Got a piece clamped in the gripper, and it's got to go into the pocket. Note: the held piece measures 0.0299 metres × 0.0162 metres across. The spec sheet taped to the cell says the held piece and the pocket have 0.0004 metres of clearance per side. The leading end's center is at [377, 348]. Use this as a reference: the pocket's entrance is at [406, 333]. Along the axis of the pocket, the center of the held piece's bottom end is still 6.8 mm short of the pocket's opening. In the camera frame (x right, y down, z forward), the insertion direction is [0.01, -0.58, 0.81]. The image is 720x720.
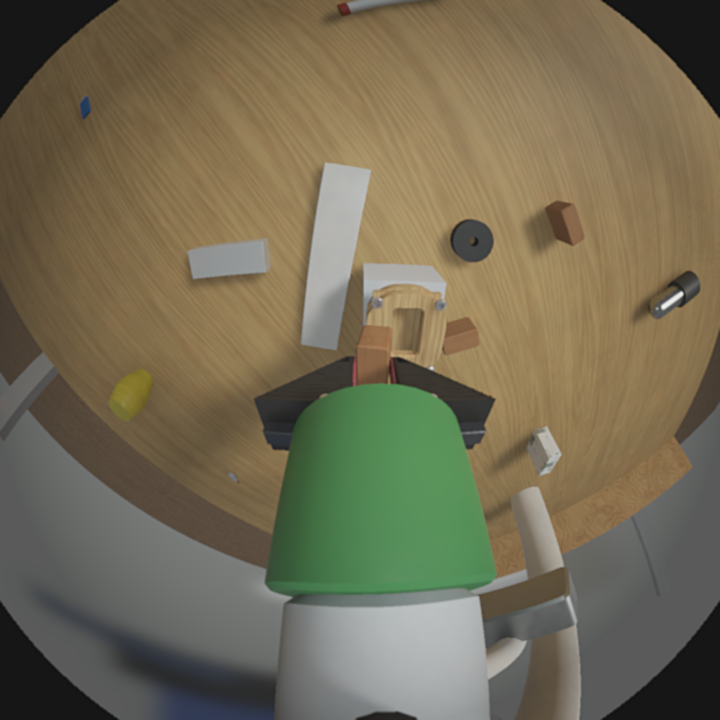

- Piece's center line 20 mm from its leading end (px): [372, 369]
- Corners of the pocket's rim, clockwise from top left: [393, 309], [423, 310], [417, 355], [389, 355]
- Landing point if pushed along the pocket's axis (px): [376, 342]
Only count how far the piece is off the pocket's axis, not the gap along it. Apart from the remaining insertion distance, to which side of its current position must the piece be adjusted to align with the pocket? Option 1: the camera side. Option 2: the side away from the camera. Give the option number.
1
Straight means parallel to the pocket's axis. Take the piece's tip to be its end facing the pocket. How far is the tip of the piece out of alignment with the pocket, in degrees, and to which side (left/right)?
9.1 degrees, right
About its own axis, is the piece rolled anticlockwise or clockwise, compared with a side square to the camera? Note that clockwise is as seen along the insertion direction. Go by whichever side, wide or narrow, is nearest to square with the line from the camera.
Anticlockwise
